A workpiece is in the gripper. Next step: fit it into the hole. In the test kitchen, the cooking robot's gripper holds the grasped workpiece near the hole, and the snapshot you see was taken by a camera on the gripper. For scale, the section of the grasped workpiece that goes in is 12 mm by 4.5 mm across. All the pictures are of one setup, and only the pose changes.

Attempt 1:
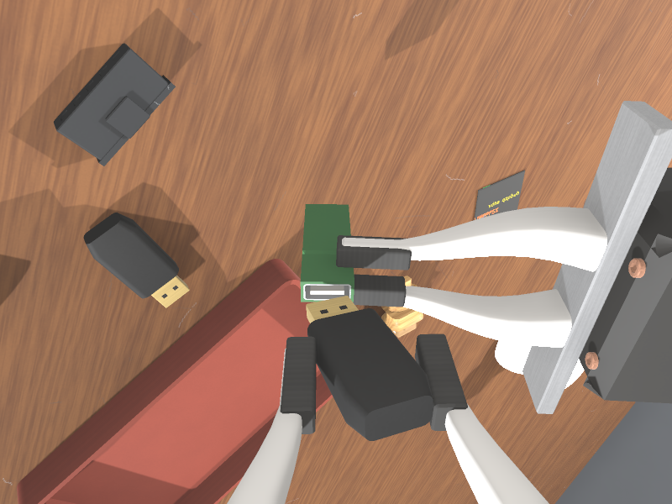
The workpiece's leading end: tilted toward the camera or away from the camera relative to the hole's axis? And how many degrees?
Away, 11.6°
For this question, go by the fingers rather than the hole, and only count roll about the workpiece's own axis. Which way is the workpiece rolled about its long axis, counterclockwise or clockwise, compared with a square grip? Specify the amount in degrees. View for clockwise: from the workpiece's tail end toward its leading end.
Counterclockwise, 1.8°
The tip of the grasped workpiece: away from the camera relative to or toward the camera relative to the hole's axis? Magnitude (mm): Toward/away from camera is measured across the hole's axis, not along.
0.0 mm
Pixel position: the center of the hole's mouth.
[327, 292]

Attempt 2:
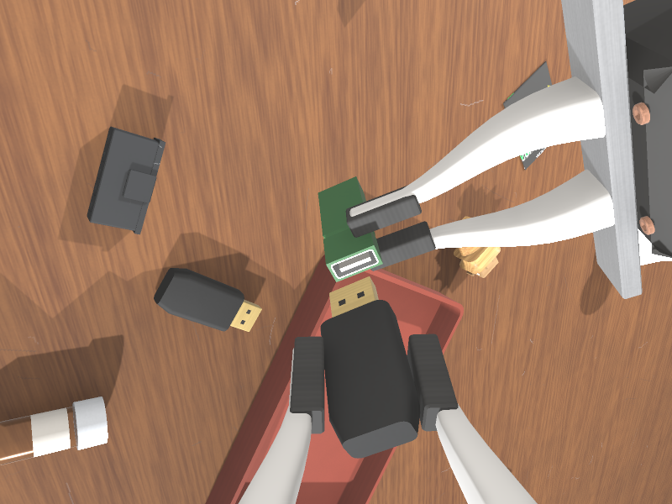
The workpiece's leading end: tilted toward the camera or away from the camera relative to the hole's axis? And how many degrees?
Toward, 1.5°
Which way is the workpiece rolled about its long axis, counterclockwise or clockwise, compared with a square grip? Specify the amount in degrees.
Counterclockwise, 24.9°
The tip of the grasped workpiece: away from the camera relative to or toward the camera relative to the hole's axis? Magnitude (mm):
Toward, 1.5 mm
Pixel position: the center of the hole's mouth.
[354, 264]

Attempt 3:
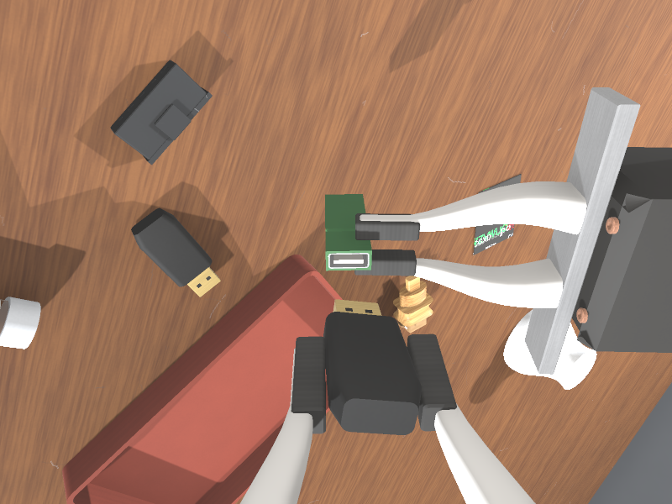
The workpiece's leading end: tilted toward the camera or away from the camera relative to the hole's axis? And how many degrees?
Away, 10.8°
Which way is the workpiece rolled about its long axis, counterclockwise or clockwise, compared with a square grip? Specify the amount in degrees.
Clockwise, 8.5°
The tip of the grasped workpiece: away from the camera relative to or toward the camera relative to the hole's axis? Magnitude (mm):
Toward, 2.7 mm
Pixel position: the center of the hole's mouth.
[348, 260]

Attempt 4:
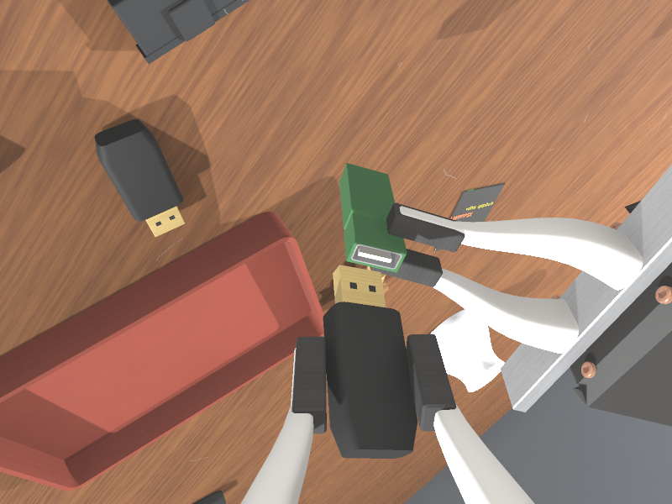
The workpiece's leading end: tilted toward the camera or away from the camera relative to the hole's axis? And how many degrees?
Toward, 17.1°
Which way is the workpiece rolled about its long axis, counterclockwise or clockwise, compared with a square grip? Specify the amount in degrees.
Clockwise, 23.5°
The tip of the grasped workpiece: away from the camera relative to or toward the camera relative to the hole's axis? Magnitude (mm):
Toward, 2.2 mm
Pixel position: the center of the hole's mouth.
[376, 257]

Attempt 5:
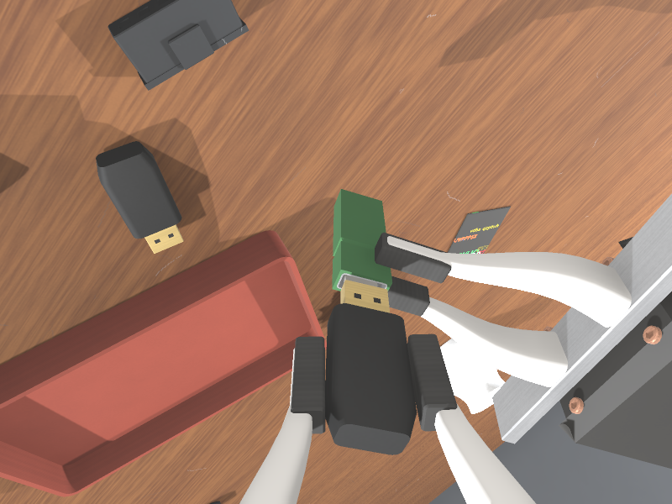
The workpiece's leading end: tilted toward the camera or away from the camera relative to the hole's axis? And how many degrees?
Away, 1.2°
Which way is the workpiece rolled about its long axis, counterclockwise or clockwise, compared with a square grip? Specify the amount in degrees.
Clockwise, 16.5°
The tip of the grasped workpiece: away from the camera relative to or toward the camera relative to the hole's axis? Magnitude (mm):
Toward, 1.5 mm
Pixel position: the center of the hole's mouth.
[362, 286]

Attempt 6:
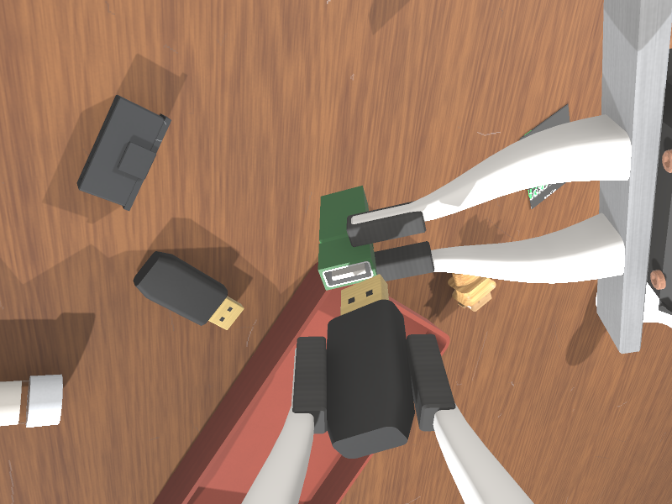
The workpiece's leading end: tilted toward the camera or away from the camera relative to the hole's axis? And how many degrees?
Toward, 4.9°
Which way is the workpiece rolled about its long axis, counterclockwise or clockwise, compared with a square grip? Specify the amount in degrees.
Counterclockwise, 31.1°
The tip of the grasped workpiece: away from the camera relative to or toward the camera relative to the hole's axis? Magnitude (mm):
Away, 0.8 mm
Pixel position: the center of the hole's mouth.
[348, 274]

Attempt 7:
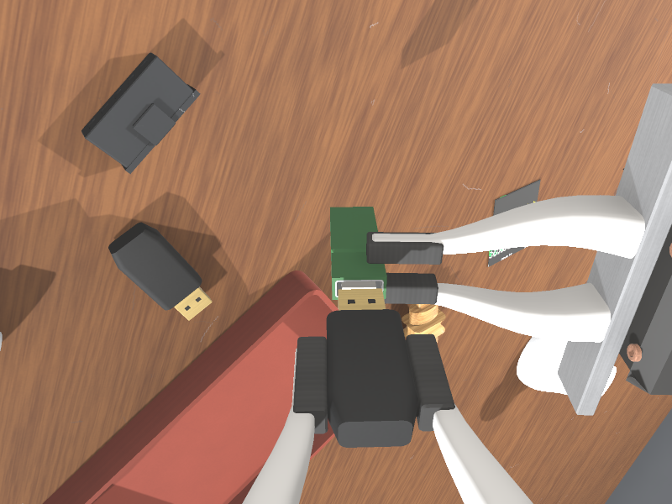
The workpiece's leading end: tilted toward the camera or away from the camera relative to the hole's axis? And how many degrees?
0.0°
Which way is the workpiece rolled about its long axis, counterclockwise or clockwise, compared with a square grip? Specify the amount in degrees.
0.0°
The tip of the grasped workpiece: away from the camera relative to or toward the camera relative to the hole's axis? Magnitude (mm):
0.0 mm
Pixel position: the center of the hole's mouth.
[359, 288]
